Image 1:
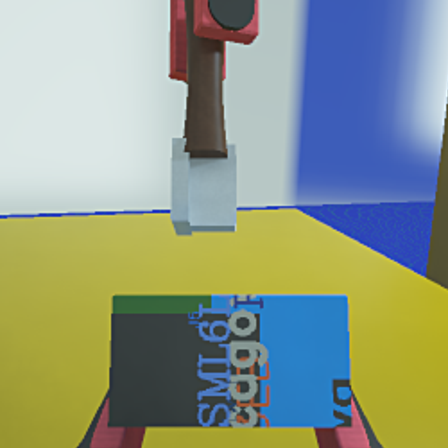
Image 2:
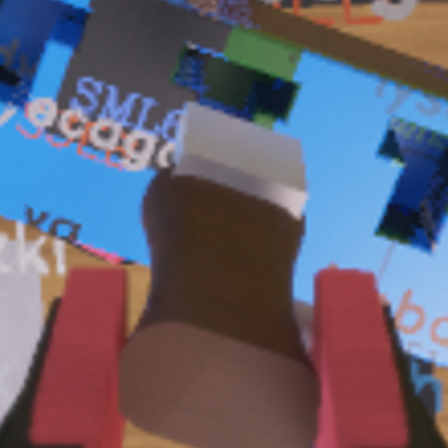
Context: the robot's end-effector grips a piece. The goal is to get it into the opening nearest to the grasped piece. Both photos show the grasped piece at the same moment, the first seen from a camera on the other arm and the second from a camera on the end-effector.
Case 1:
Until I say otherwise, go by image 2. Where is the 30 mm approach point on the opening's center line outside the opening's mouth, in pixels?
(220,208)
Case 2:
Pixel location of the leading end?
(223,172)
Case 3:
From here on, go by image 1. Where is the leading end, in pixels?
(204,229)
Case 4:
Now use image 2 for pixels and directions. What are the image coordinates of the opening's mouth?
(222,119)
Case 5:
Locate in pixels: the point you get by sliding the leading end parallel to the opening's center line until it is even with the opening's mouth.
(224,117)
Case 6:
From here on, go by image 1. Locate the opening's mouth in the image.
(205,326)
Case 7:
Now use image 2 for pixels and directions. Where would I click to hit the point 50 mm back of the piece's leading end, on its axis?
(219,389)
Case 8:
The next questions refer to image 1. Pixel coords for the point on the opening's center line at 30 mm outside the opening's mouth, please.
(206,181)
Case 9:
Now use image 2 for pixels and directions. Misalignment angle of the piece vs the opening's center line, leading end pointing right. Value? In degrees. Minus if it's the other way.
0.2
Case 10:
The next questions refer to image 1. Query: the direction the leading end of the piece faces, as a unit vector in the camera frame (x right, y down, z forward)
[0.00, 0.98, -0.19]
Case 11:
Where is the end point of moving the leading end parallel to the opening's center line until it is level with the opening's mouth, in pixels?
(203,326)
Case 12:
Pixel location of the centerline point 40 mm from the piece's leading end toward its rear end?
(205,49)
